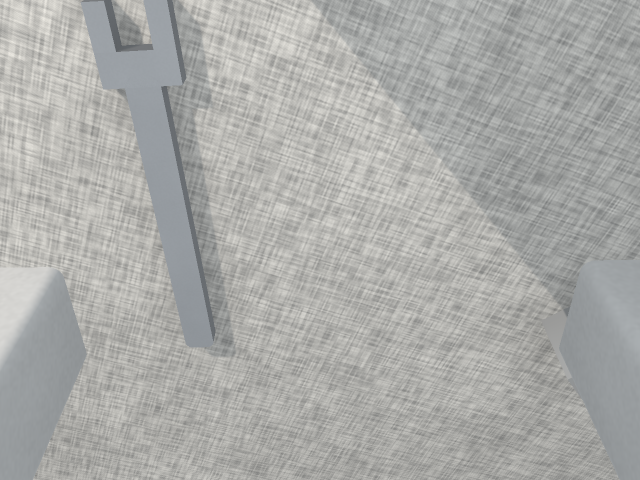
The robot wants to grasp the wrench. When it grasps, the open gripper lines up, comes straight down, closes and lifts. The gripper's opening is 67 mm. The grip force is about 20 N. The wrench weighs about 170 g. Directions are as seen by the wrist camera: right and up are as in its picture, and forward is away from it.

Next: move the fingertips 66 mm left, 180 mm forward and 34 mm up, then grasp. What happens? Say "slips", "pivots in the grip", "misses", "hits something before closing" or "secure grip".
secure grip

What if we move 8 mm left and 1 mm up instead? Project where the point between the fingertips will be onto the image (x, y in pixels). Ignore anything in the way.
(260, 301)

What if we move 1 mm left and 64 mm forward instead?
(317, 280)

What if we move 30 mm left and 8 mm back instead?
(80, 318)

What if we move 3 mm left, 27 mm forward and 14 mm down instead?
(307, 374)

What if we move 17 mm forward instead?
(321, 298)

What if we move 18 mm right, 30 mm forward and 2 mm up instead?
(421, 279)

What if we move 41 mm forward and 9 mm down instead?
(321, 331)
